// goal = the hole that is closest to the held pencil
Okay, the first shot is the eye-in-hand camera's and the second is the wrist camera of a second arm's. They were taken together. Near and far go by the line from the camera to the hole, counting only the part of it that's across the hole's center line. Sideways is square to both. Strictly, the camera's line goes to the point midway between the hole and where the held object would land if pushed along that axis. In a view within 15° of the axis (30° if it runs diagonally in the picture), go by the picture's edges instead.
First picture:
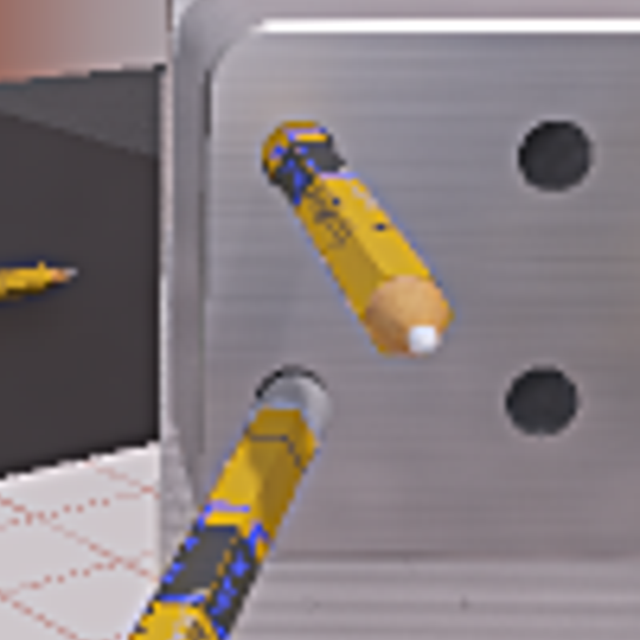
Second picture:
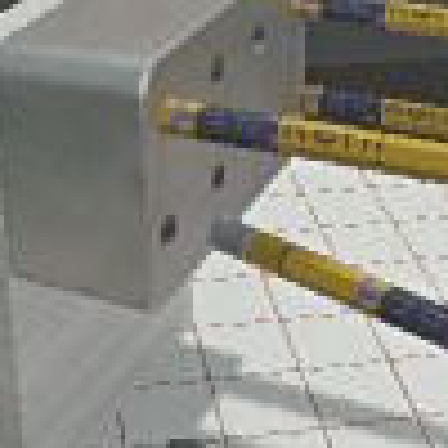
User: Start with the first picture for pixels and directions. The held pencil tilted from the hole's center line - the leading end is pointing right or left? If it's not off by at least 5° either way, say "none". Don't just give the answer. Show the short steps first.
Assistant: Leading end at (296,407)
50 mm back along its center line: (212,572)
If it were straight, that would be at (369,575)
The difference has a component of 143.6 px left
At about 10.91 px/mm, that's 143.6 / 10.91 = 13.2 mm
Its rear end leans asin(13.2 / 50) = 15° that way, so its leading end points right
Answer: Right

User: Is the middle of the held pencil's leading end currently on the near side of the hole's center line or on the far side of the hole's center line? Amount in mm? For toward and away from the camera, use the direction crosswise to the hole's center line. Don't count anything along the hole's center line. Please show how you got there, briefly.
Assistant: The first picture: leading end at (296,407), hole at (291,402)
The second picture: leading end at (216,231), hole at (169,231)
Let g be the gap along the axis, d the offset away from the first picture's camera, and s the offset to the right in the first picture
s ≈ 0.3 mm
In the first picture it looks 0.7 mm out along the axis: 0.33 g + 0.94 d = 0.7
In the second picture it looks 10.9 mm out along the axis: 0.92 g + 0.32 d + 0.22 s = 10.9
Solving: g = 13.1 mm, d = -3.9 mm
Answer: 3.9 mm to the near side
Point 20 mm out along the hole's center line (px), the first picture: (315,458)
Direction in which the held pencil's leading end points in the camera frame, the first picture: [0.28, -0.22, 0.94]
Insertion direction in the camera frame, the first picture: [-0.01, -0.21, 0.98]
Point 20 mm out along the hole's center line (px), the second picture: (246,248)
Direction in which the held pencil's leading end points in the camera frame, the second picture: [-0.62, -0.29, 0.73]
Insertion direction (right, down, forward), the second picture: [-0.82, -0.17, 0.55]
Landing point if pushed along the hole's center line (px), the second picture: (166,220)
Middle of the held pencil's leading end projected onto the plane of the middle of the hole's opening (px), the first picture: (281,373)
